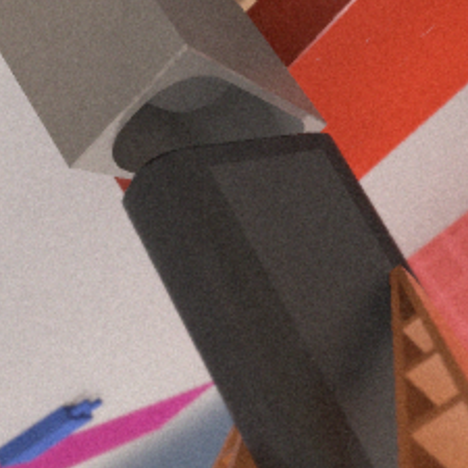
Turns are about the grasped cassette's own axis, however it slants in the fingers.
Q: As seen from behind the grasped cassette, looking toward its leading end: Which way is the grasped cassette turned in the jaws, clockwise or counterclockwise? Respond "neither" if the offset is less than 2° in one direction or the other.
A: Counterclockwise
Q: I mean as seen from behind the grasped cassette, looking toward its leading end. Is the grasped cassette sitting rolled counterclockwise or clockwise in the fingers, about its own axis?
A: Counterclockwise
